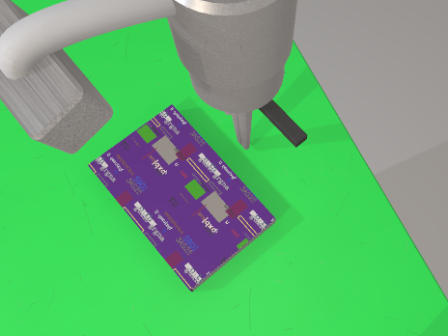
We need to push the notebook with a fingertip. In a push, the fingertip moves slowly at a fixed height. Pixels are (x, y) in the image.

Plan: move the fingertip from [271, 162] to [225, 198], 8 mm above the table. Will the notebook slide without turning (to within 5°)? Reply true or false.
false
